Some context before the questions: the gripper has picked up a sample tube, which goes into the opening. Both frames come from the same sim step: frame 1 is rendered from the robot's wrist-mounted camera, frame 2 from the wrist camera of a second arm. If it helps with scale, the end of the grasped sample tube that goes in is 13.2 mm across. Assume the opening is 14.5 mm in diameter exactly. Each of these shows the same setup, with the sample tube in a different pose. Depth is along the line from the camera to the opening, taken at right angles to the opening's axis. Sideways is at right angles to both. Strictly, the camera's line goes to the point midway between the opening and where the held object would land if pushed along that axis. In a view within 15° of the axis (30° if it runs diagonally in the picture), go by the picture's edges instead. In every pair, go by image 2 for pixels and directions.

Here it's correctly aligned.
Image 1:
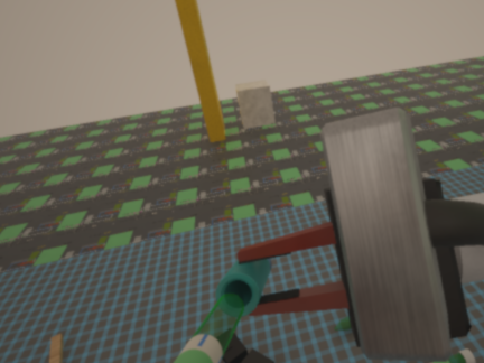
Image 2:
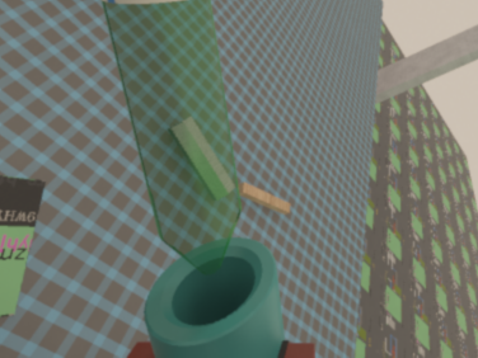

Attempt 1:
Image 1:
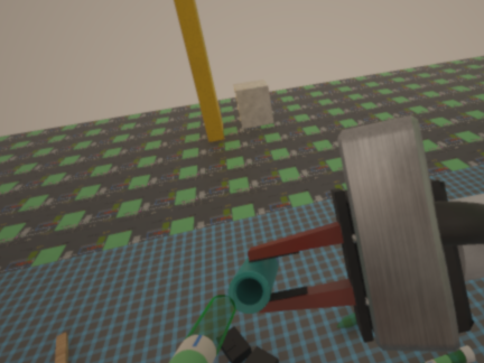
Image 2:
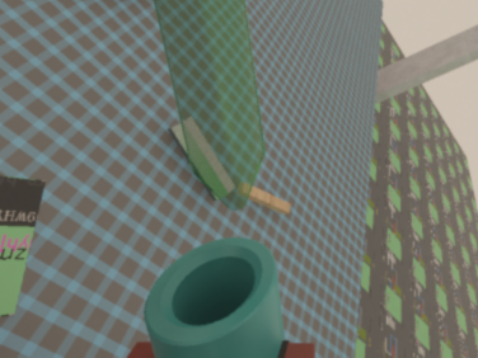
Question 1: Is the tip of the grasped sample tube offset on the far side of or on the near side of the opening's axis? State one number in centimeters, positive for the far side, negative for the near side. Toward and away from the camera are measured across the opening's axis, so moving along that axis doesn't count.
+0.69

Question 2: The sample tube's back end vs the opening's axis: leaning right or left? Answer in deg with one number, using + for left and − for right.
+1

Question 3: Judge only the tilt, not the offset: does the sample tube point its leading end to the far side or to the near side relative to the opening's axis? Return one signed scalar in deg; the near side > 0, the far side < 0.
-2

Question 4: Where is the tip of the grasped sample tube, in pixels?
[237, 204]

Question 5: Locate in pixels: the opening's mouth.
[214, 282]

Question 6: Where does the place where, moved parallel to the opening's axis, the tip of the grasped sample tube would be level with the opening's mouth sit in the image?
[243, 244]

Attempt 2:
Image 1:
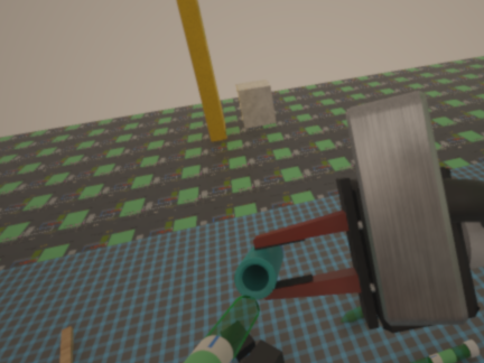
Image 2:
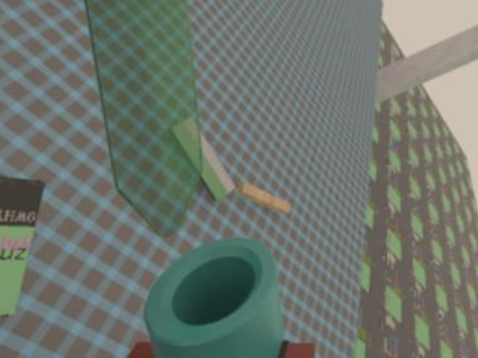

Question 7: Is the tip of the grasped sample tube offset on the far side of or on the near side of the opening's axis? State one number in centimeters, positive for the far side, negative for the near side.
+0.46

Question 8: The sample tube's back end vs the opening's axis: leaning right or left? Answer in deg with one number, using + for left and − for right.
-4

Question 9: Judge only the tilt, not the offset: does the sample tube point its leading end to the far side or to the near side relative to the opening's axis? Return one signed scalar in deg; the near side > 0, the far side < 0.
+3

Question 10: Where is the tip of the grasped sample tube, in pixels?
[168, 230]

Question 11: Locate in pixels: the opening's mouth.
[214, 282]

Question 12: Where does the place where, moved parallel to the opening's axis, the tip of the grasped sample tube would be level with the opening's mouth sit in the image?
[179, 277]
